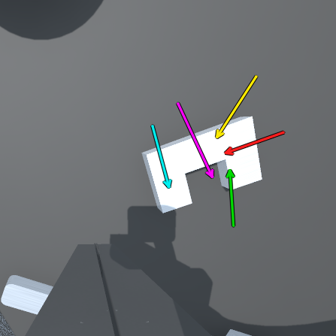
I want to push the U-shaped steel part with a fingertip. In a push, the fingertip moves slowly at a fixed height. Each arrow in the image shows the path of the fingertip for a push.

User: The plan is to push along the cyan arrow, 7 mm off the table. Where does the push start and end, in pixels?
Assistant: From (152, 125) to (168, 186)

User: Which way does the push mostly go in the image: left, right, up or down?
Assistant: down

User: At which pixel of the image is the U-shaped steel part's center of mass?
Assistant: (200, 162)

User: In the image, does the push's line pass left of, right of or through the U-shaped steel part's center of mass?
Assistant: Left of it

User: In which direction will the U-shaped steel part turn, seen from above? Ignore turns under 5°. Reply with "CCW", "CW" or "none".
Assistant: CCW
